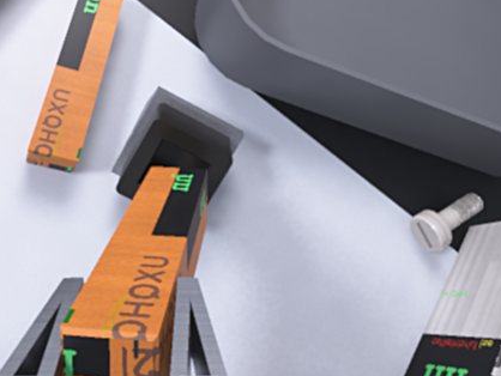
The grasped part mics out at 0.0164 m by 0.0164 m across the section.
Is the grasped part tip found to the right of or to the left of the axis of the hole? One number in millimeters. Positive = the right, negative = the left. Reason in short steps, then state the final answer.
Tip at [179, 193], hole at [174, 175]
Gap along the axis ≈ 17.2 mm
Pushed straight in, it lands at [182, 167]
Its miss has a component of 7.6 px to the right
Scale that way ≈ 3.06 px/mm
Offset = 7.6 / 3.06 = 2.5 mm
=> +2.5
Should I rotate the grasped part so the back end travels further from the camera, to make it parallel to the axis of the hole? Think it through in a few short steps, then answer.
Tip at [179, 193]
50 mm back along its center line: [138, 300]
If it were straight, that would be at [165, 317]
The difference has a component of 12.0 px nearer to the camera
At about 4.38 px/mm, that's 12.0 / 4.38 = 2.7 mm
Its back end leans asin(2.7 / 50) = 3° that way, so its tip points further from the camera
=> Yes
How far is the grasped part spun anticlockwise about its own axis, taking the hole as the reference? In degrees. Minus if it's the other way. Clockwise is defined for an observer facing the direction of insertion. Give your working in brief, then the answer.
Across its tip, its midline runs from [154, 192] to [204, 195]
Matched to the hole, that would run from [158, 180] to [201, 206]
So it's rolled about 29° anticlockwise
=> +29
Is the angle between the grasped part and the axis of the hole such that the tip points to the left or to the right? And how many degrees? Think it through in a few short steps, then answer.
Tip at [179, 193]
50 mm back along its center line: [138, 300]
If it were straight, that would be at [165, 317]
The difference has a component of 28.9 px to the left
At about 4.97 px/mm, that's 28.9 / 4.97 = 5.8 mm
Its back end leans asin(5.8 / 50) = 7° that way, so its tip points to the right
=> Right, 7°
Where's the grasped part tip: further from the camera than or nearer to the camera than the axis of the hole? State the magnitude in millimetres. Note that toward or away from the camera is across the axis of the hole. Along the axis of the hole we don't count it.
Nearer, 3.0 mm
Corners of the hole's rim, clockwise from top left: [163, 140], [210, 165], [184, 208], [137, 184]
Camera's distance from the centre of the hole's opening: 18.0 cm
